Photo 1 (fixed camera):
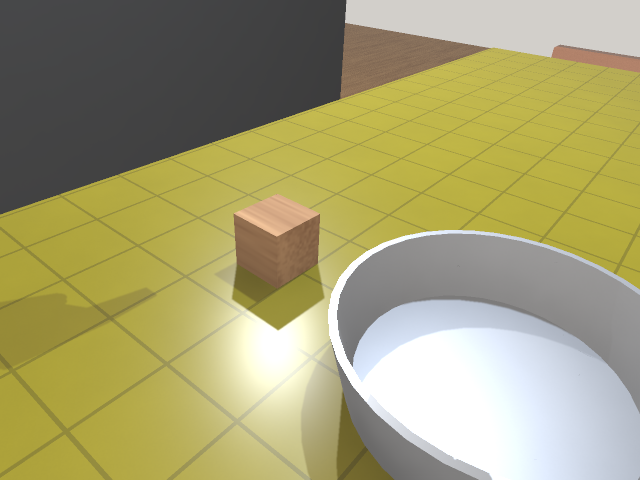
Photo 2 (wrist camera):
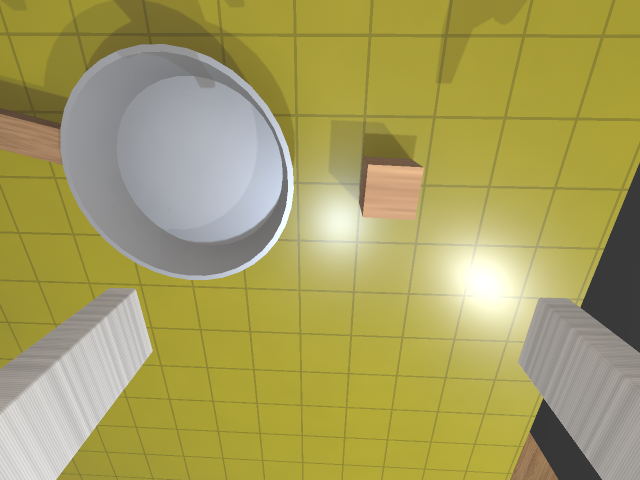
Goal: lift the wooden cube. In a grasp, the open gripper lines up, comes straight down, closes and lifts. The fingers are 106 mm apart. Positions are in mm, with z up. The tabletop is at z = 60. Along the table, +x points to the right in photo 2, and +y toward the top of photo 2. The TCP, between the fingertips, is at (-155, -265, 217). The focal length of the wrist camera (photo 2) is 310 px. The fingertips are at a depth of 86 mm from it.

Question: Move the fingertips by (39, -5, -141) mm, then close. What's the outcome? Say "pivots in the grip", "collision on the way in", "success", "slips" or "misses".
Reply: success

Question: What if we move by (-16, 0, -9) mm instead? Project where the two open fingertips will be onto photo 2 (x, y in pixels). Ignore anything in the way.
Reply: (112, 301) and (455, 309)

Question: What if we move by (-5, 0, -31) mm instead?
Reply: (179, 268) and (465, 274)

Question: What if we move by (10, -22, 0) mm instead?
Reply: (191, 380) and (542, 392)

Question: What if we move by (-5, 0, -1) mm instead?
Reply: (130, 318) and (507, 328)

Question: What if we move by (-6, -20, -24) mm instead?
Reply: (177, 324) and (459, 331)

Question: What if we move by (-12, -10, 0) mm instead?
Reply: (113, 348) and (475, 359)

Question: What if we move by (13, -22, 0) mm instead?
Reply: (199, 379) and (552, 391)

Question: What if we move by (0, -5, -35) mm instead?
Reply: (197, 275) and (471, 281)
